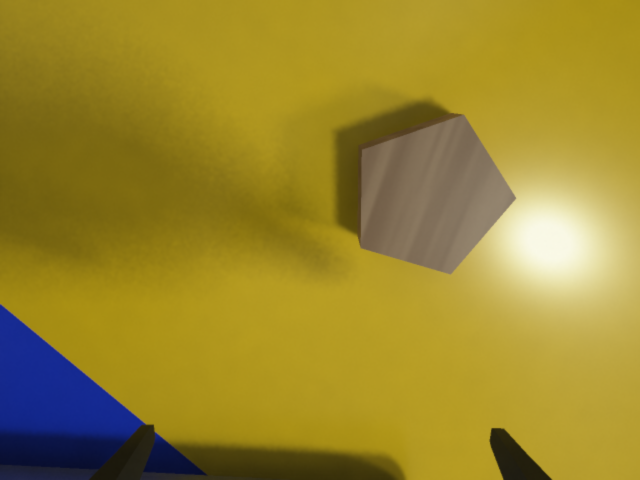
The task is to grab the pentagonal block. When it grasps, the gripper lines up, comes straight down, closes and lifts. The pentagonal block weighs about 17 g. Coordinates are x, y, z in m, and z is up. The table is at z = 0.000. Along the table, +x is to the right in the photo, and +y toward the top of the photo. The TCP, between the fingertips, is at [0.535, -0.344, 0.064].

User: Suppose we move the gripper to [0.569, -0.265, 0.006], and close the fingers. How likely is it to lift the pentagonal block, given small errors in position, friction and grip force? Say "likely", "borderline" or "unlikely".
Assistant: unlikely

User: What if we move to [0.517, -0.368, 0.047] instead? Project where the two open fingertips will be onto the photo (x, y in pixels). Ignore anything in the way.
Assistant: [127, 454] and [407, 457]

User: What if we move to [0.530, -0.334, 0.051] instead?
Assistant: [148, 370] and [461, 374]

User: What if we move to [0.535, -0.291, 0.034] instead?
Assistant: [170, 208] and [475, 211]

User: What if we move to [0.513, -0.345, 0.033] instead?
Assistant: [123, 365] and [390, 368]

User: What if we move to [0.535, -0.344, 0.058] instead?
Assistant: [161, 417] and [483, 420]

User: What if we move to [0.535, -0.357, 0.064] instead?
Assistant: [160, 469] and [484, 472]
